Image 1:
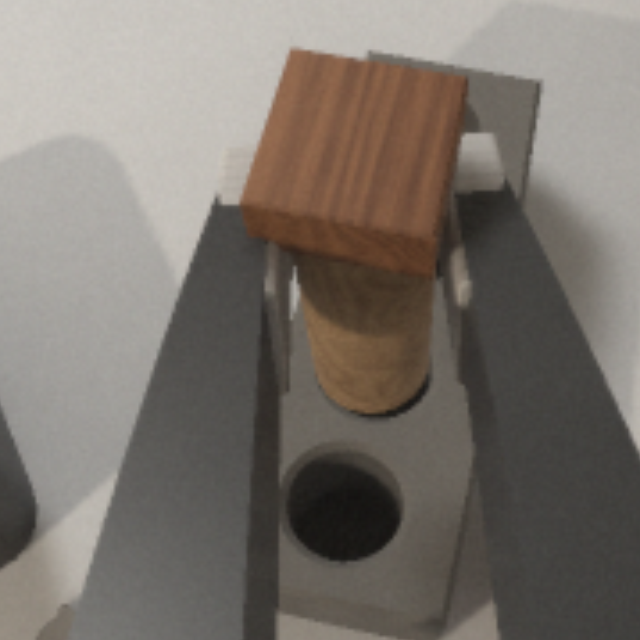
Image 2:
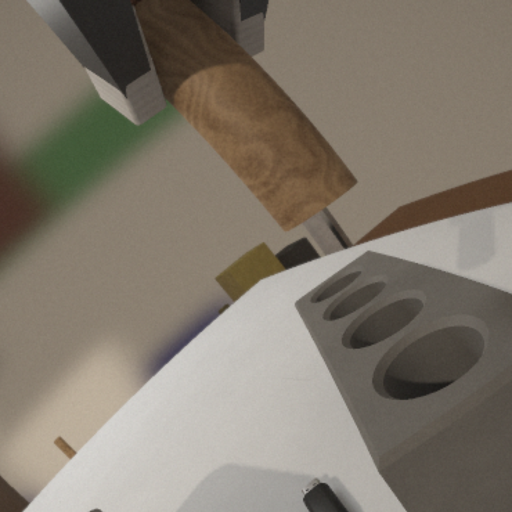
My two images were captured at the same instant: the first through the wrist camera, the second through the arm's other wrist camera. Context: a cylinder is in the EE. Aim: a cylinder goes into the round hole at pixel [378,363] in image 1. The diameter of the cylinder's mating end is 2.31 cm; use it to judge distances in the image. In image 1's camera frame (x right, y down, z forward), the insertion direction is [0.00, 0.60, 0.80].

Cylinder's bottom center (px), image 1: (371, 358)
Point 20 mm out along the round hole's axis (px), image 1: (379, 331)
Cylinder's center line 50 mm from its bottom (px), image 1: (364, 247)
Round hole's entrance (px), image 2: (382, 317)
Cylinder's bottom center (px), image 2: (320, 205)
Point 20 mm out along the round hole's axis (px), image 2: (348, 265)
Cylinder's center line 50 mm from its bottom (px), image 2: (195, 64)
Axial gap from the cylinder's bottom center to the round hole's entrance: 40.0 mm
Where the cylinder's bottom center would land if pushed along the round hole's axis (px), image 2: (401, 327)
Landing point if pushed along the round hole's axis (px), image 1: (370, 419)
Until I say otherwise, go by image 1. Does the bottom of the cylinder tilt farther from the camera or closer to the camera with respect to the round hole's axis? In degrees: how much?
Farther, 0.9 degrees
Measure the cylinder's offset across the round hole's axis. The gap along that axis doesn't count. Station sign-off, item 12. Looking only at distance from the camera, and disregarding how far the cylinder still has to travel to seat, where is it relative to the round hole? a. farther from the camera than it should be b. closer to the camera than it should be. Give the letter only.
b
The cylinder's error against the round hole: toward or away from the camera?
Toward
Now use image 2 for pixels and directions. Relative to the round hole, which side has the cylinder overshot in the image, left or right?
Right
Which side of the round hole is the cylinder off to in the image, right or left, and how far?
Right, 3.4 mm
